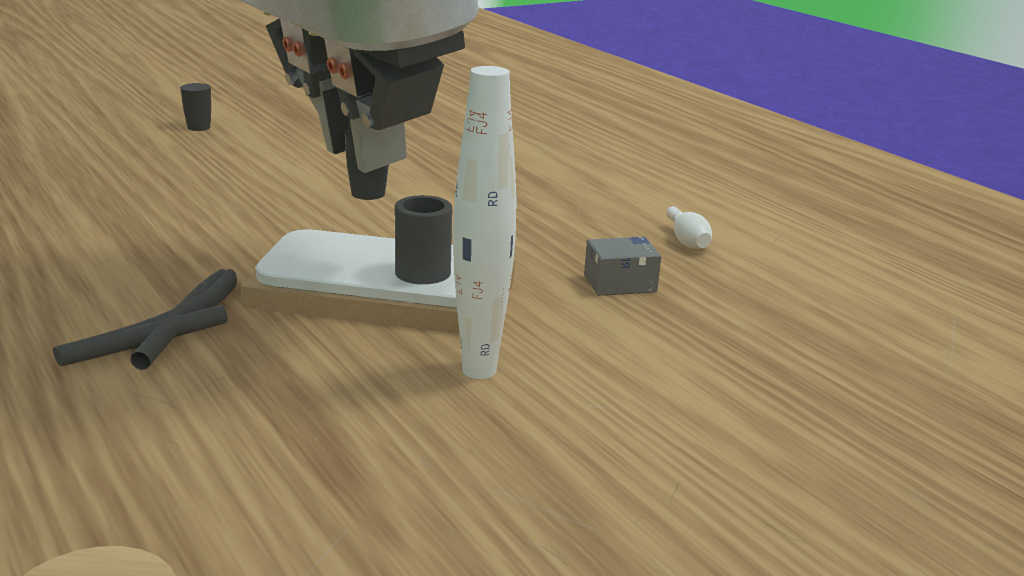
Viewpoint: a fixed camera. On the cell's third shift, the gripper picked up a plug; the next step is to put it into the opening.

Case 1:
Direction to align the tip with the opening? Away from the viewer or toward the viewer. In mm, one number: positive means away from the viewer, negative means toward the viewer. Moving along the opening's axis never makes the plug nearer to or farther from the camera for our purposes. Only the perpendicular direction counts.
-5.8
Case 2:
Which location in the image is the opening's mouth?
[423, 205]
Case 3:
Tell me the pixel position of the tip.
[368, 193]
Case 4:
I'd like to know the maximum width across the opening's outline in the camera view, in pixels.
42 px
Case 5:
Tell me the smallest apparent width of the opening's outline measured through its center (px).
15 px
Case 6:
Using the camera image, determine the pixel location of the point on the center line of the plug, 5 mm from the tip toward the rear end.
[368, 181]
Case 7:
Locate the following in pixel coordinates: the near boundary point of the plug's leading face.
[367, 199]
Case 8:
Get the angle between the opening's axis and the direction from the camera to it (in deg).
69°
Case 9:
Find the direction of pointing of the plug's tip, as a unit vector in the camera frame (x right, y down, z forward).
[-0.04, 0.90, 0.43]
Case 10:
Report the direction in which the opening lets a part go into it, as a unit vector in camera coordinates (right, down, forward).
[-0.04, 0.90, 0.43]
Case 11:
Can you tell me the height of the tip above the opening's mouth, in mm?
2.0 mm
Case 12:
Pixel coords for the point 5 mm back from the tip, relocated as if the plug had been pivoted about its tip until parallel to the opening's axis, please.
[368, 181]
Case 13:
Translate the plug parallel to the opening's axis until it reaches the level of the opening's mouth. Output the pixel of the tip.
[368, 199]
